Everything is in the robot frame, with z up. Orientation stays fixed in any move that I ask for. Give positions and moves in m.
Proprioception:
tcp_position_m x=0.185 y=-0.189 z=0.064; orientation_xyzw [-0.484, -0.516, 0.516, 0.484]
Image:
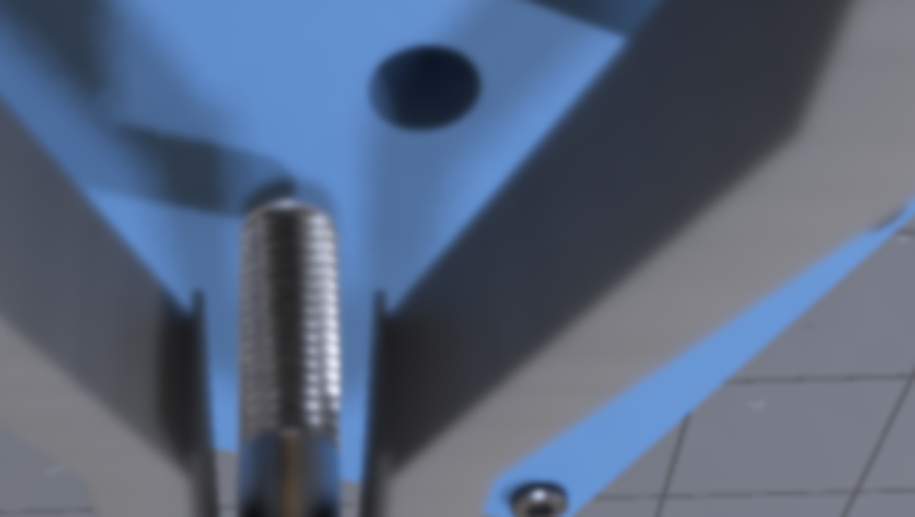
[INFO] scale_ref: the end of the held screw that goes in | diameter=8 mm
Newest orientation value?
[-0.484, -0.516, 0.516, 0.484]

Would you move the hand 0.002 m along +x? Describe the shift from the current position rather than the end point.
x=0.002 y=0.000 z=0.000
